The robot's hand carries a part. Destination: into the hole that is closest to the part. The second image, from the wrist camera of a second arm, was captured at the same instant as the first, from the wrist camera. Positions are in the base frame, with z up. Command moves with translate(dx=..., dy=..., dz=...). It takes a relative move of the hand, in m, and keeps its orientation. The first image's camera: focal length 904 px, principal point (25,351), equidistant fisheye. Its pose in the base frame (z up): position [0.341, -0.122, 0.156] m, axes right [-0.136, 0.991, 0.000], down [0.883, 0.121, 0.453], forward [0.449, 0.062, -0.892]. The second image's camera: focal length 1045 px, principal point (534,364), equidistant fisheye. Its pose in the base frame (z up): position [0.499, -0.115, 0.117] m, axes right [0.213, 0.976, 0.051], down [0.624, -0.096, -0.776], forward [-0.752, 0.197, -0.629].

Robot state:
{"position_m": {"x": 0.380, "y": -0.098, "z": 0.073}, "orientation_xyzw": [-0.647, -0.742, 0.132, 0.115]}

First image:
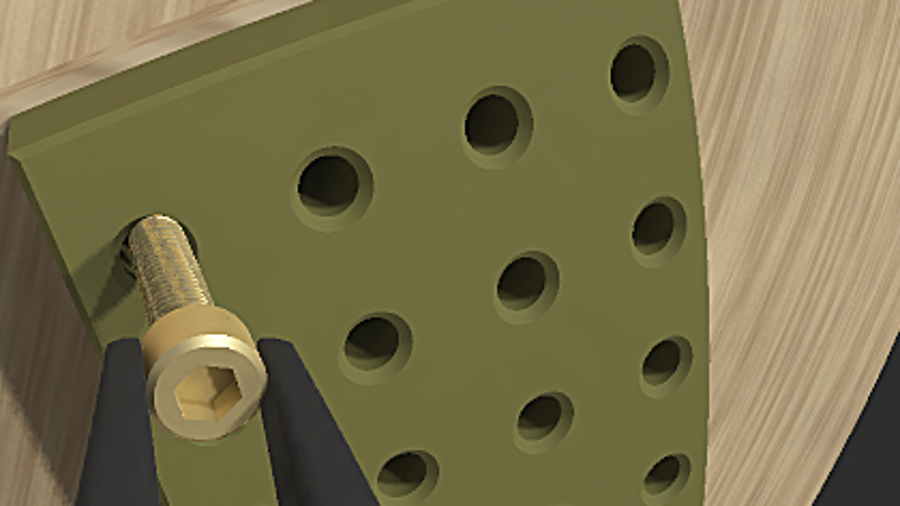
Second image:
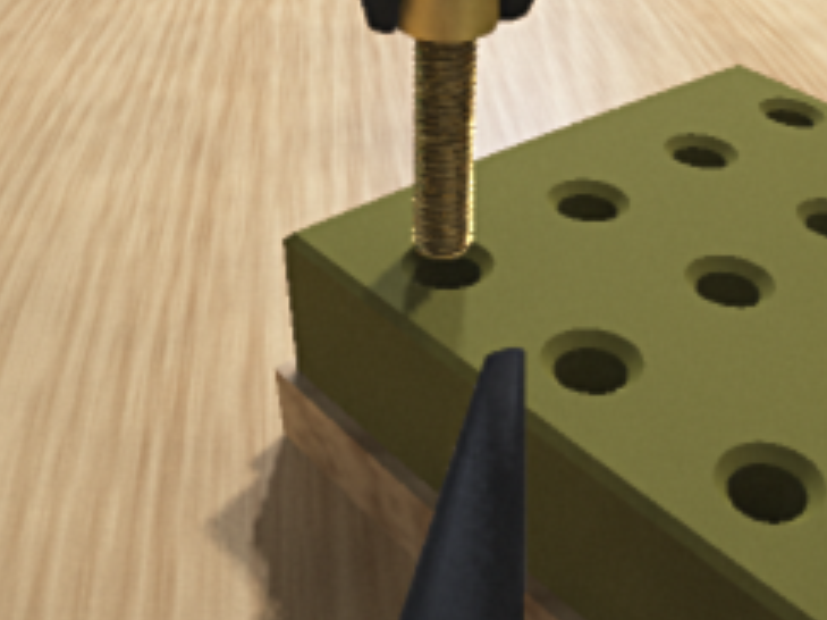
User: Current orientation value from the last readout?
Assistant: [-0.647, -0.742, 0.132, 0.115]
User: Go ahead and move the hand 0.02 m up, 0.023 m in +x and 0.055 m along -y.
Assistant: translate(dx=0.023, dy=-0.055, dz=0.020)
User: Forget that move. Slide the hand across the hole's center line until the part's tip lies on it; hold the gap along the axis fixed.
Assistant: translate(dx=0.003, dy=0.000, dz=0.000)
